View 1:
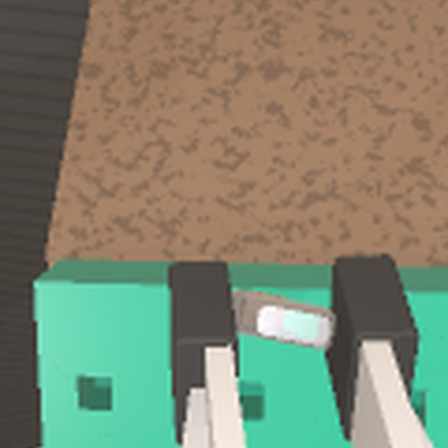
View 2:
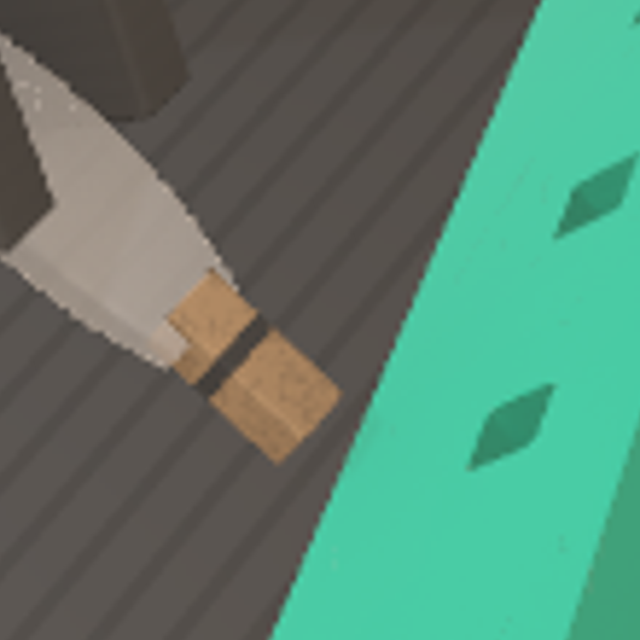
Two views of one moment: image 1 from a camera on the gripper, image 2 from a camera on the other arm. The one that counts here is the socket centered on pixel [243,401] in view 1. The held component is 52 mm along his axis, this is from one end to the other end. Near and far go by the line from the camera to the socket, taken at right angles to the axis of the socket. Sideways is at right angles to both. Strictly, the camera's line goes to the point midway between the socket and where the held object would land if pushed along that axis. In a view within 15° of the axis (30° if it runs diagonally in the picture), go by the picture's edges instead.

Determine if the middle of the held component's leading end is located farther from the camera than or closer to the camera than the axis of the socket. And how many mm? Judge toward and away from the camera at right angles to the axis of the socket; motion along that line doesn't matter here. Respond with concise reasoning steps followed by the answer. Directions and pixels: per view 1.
View 1: leading end at (254, 309), socket at (243, 401)
View 2: leading end at (310, 429), socket at (510, 425)
Let g be the gap along the axis, d the offset away from view 1's camera, and s the offset to the right in view 1
s ≈ -4.0 mm
In view 1 it looks -15.9 mm out along the axis: 0.38 g + 0.93 d + 0.02 s = -15.9
In view 2 it looks 12.3 mm out along the axis: 0.9 g - 0.39 d + 0.21 s = 12.3
Solving: g = 6.1 mm, d = -19.5 mm
Answer: closer, 19.5 mm

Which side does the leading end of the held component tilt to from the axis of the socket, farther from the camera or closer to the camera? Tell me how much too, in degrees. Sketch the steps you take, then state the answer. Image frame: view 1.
Leading end at (254, 309)
50 mm back along its center line: (291, 324)
If it were straight, that would be at (211, 413)
The difference has a component of 104.9 px closer to the camera
At about 6.96 px/mm, that's 104.9 / 6.96 = 15.1 mm
Its back end leans asin(15.1 / 50) = 18° that way, so its leading end points farther from the camera
Answer: farther, 18°

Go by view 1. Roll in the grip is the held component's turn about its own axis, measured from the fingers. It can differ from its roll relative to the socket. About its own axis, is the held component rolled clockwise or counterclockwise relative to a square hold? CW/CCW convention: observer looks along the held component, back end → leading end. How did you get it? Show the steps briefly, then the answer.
Across its leading end, its midline runs from (251, 327) to (258, 291)
Square in the fingers, that would run from (255, 328) to (254, 291)
So it's rolled about 13° clockwise
Answer: clockwise

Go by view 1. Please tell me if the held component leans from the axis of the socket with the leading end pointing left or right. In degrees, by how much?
left, 7°
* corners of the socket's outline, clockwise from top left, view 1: (223, 381), (263, 383), (263, 421), (223, 419)
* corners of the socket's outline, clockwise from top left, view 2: (488, 408), (556, 378), (532, 443), (464, 472)
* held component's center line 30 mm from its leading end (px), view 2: (62, 197)
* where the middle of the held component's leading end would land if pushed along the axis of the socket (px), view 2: (355, 472)
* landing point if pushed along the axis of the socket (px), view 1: (258, 300)
